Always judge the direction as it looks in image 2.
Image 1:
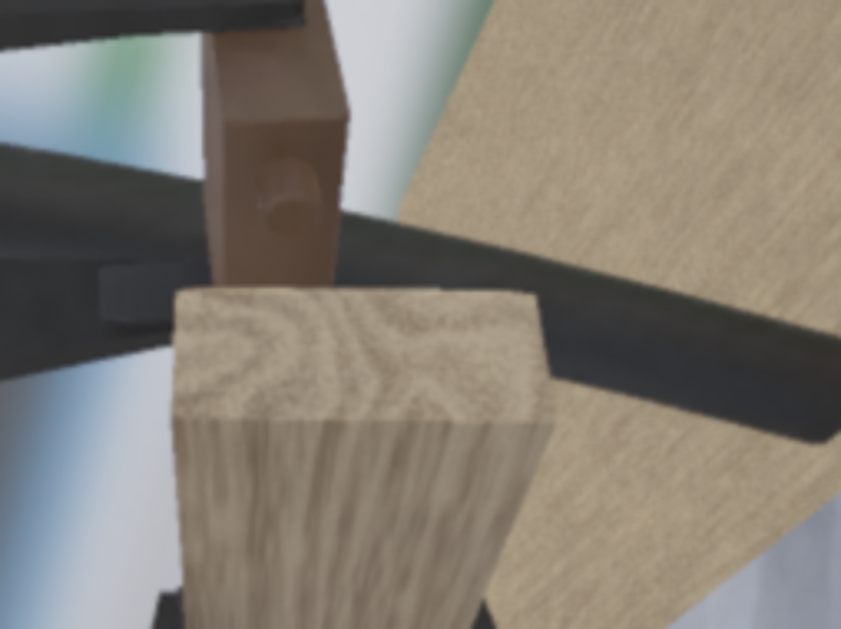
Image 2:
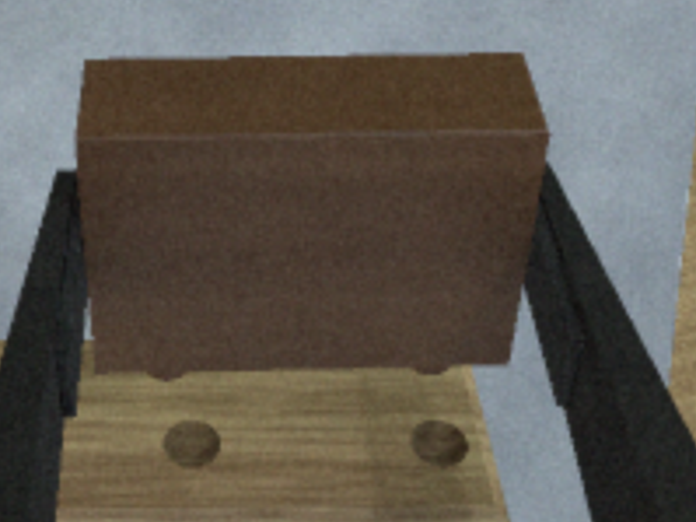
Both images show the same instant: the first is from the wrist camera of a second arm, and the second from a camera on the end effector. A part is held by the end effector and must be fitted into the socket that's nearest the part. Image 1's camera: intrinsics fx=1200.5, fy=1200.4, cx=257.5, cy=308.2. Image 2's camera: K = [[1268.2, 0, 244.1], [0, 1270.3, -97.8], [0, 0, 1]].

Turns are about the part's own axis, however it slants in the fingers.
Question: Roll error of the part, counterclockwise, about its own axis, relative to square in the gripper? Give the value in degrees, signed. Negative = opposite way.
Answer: 0
